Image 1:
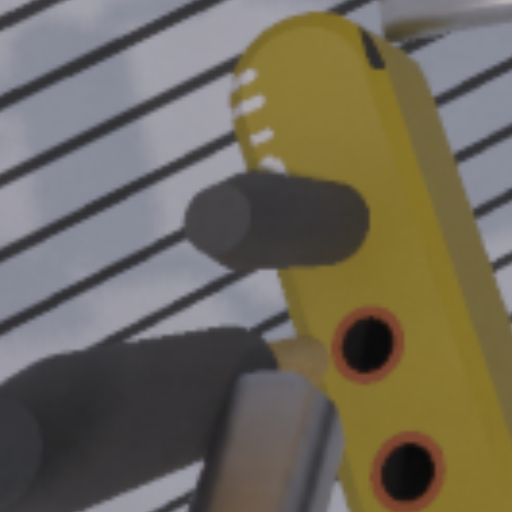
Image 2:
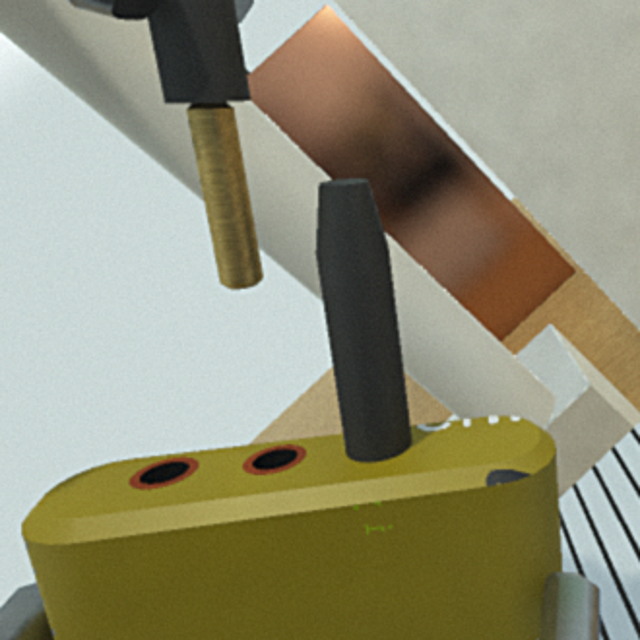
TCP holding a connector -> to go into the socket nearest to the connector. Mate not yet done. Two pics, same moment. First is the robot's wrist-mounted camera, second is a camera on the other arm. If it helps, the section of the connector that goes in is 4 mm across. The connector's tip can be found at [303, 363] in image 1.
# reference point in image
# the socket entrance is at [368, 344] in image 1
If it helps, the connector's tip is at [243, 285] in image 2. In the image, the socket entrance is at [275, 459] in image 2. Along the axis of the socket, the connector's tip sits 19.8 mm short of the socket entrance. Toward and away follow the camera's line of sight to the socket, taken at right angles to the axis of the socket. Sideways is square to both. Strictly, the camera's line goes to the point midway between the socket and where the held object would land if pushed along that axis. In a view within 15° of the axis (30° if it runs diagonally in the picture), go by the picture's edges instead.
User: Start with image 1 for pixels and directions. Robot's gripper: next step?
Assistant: It's lined up and straight, so slide it straight in.
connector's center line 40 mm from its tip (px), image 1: [65, 432]
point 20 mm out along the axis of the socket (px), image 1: [303, 363]
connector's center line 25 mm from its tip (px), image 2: [194, 22]
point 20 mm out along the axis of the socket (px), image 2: [242, 283]
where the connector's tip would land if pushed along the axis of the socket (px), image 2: [275, 459]
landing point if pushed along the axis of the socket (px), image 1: [368, 344]
